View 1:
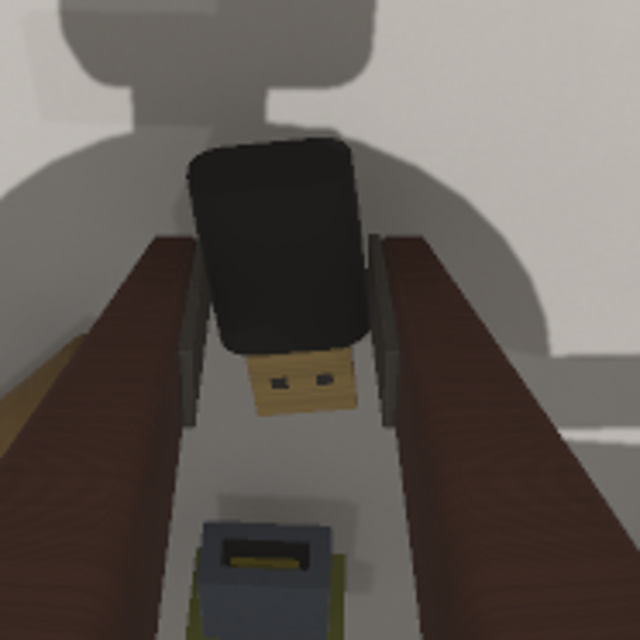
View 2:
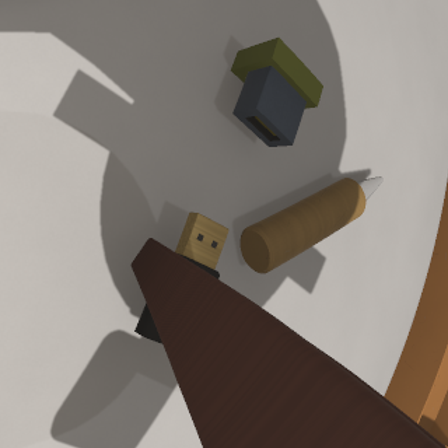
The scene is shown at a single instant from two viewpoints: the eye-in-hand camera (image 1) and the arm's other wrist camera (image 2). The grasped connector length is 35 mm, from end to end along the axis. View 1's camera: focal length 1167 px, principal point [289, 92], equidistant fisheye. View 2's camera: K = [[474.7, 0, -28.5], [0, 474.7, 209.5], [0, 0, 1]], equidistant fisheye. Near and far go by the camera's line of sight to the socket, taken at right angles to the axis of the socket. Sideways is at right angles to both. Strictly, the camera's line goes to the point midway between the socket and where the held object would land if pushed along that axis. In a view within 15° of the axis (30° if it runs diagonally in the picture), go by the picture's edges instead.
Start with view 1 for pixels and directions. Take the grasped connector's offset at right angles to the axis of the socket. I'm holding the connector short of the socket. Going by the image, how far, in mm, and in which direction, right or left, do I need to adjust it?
5 mm, left
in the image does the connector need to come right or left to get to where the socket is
left
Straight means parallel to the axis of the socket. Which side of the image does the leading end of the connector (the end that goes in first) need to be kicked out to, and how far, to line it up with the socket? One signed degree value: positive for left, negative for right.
7°
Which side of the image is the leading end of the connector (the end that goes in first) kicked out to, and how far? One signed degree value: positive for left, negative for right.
-7°
